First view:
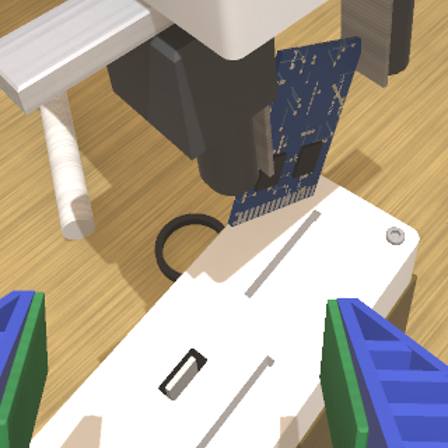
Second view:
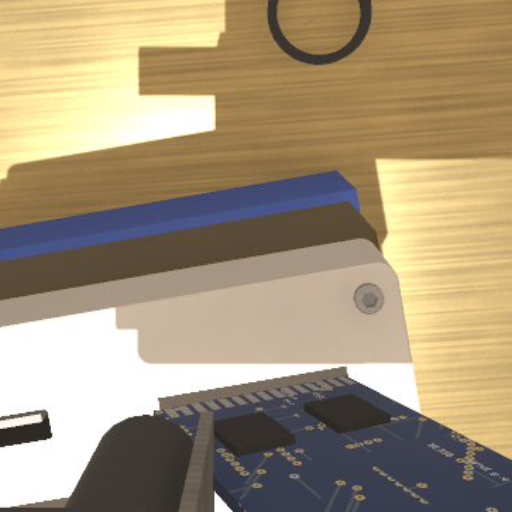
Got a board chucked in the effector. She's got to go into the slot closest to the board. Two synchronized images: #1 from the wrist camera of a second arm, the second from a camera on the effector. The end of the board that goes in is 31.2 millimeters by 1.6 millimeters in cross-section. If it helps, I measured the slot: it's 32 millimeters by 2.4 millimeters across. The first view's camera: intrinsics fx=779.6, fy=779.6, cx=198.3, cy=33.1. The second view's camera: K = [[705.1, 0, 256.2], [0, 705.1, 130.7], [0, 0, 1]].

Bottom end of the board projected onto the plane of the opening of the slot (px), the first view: (273, 239)
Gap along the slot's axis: 14.2 mm
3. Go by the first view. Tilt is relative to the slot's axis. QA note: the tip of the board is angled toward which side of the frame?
Left
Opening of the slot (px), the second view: (253, 389)
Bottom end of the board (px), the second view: (255, 397)
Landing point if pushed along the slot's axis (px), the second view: (255, 361)
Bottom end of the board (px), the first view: (272, 209)
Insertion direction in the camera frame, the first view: [0.08, 0.73, 0.68]
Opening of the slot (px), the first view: (284, 252)
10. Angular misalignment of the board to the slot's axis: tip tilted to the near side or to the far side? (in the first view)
Near side
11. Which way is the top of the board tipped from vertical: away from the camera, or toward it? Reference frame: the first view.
away
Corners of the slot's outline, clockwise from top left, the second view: (157, 398), (346, 365), (349, 380), (160, 412)
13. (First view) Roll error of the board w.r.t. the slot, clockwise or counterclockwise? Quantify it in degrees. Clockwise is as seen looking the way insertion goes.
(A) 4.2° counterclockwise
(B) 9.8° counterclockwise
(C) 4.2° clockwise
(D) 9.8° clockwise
D
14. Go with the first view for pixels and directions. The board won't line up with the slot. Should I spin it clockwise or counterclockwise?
Spin it 9.8° counterclockwise.
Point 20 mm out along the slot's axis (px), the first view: (284, 208)
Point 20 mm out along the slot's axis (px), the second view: (251, 447)
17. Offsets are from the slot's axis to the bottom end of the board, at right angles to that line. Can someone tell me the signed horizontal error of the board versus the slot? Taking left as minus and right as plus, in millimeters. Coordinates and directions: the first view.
-2.9 mm
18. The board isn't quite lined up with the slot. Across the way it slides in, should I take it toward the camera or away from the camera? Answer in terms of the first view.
toward
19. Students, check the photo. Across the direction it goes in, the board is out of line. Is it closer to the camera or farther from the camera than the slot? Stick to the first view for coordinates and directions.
Farther
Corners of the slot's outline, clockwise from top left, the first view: (314, 209), (322, 213), (251, 299), (243, 294)
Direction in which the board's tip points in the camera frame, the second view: [-0.43, 0.03, 0.90]
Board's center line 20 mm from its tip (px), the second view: (326, 447)
